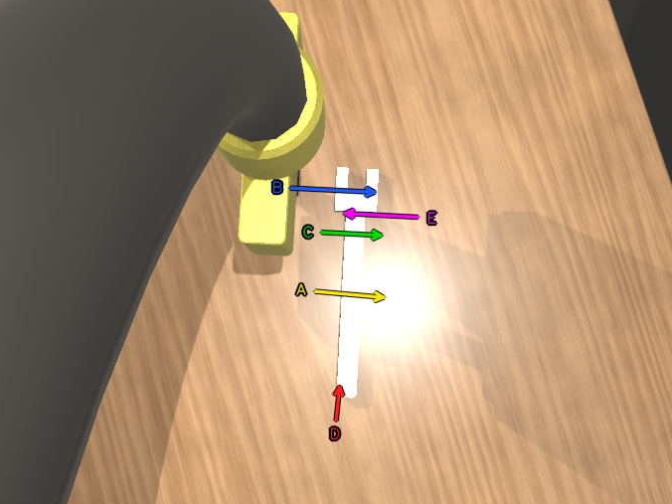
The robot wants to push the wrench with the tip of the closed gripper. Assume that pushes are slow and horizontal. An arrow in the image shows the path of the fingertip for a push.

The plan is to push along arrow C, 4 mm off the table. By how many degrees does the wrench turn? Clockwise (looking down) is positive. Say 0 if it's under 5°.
20
